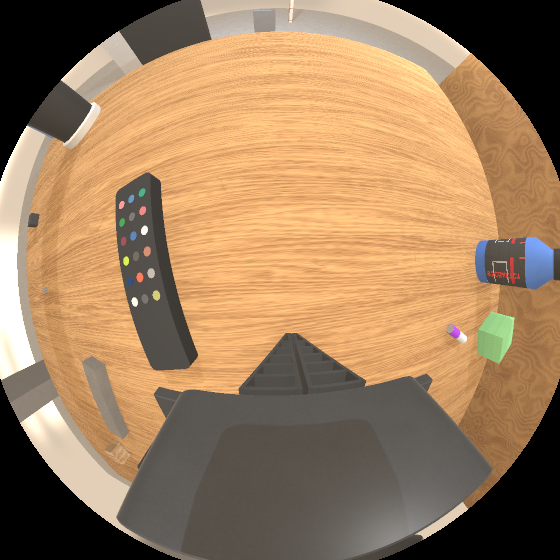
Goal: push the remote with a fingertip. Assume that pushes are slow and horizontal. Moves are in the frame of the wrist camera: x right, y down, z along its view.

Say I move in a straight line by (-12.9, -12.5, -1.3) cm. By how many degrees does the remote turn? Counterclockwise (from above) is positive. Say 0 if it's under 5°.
14

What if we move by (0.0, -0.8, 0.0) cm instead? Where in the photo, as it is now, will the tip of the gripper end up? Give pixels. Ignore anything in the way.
(291, 329)

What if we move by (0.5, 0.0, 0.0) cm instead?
(298, 340)

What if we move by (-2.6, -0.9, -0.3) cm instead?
(251, 329)
